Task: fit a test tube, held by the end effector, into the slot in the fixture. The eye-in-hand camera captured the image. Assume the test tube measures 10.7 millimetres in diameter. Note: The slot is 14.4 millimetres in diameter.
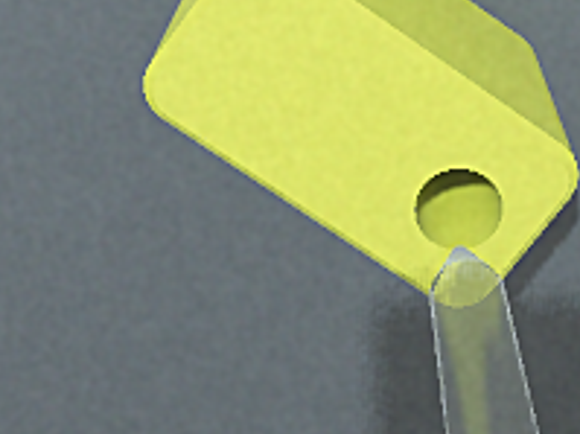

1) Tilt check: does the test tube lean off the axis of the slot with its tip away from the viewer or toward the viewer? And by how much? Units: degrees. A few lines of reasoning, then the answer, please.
If it were straight, the test tube would be seen about 34° from end-on
It's seen about 34° from end-on
Its rear end leans 34 - 34 = 0°
Answer: 0°
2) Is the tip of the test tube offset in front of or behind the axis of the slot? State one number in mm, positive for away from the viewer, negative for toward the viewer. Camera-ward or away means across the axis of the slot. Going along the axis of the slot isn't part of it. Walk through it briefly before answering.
Tip at [460, 253], slot at [458, 209]
Gap along the axis ≈ 11.9 mm
Pushed straight in, it lands at [453, 209]
Its miss has a component of 0.8 px toward the viewer
Scale that way ≈ 5.66 px/mm
Offset = 0.8 / 5.66 = 0.1 mm
Answer: -0.1
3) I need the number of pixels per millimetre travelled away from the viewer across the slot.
5.7
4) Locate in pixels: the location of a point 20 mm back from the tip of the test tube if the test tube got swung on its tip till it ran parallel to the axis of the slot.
[473, 345]
